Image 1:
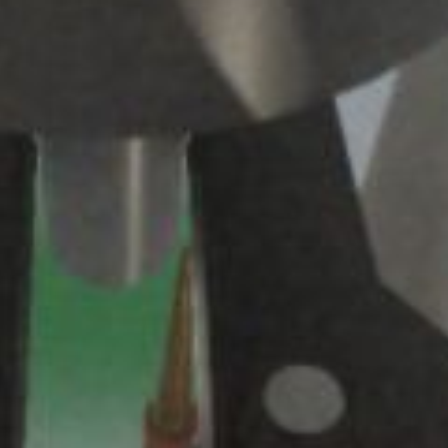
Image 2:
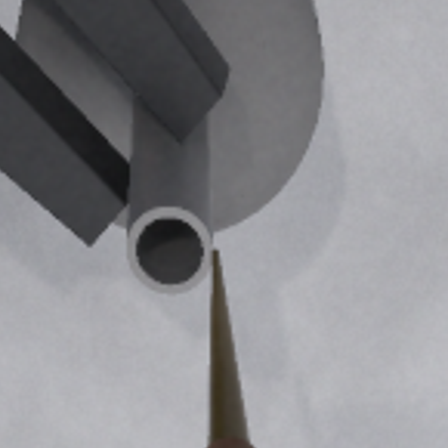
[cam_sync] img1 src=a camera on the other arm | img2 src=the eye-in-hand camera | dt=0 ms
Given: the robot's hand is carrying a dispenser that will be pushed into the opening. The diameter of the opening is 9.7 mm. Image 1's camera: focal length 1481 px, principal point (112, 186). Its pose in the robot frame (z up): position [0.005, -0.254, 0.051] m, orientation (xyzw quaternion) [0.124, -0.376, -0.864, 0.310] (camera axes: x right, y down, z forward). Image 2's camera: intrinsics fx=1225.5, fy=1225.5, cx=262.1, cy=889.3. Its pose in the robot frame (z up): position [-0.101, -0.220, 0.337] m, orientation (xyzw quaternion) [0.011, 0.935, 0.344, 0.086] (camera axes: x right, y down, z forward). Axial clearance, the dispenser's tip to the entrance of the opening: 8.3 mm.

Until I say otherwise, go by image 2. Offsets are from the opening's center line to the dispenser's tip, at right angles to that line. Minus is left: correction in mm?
-6.4 mm

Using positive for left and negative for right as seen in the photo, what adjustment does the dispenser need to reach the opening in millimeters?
+6.4 mm

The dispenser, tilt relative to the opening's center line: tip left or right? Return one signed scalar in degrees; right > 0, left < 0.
-1

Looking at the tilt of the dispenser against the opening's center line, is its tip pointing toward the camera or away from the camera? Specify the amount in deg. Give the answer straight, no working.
1° toward

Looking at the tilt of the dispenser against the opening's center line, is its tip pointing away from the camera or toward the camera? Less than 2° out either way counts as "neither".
neither

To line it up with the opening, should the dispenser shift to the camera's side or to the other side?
the other side

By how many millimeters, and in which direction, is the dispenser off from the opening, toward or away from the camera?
4.0 mm toward the camera
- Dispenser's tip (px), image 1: (186, 249)
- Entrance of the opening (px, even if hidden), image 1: (111, 227)
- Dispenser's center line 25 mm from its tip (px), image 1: (178, 347)
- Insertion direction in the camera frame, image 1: [0.00, -0.49, -0.87]
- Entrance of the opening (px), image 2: (169, 251)
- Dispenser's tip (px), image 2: (215, 252)
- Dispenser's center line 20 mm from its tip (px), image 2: (221, 332)
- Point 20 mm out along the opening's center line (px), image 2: (169, 325)
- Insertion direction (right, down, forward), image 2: [-0.04, -0.81, 0.59]
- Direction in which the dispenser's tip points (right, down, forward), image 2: [-0.06, -0.81, 0.58]
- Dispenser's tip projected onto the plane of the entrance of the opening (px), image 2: (214, 223)
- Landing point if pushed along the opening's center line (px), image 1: (190, 209)
